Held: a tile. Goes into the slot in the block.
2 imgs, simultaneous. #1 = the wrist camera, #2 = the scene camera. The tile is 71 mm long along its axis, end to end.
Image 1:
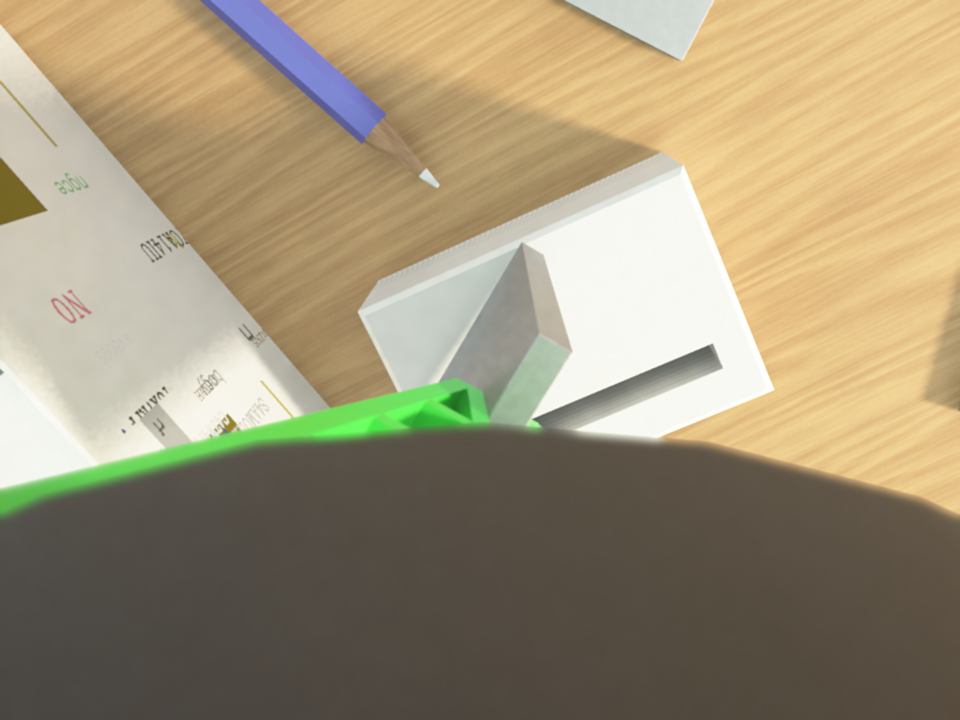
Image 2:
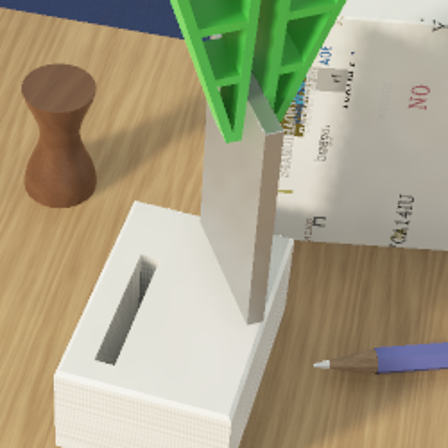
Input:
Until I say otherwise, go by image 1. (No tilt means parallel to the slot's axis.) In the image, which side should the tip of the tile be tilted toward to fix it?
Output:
Right

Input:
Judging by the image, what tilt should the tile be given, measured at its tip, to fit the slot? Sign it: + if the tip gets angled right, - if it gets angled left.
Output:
2°

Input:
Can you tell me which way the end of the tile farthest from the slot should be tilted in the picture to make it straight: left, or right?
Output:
Left

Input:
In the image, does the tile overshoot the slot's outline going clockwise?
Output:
No.

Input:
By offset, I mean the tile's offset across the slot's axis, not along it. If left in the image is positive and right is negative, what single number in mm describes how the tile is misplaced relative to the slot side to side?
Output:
+26.3 mm

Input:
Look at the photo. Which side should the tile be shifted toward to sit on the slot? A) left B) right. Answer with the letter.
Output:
B

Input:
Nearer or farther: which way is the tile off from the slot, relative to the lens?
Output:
Nearer

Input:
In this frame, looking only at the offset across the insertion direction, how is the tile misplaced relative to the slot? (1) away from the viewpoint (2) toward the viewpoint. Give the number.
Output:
2

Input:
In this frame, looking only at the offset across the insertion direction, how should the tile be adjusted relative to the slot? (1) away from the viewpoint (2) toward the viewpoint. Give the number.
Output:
1
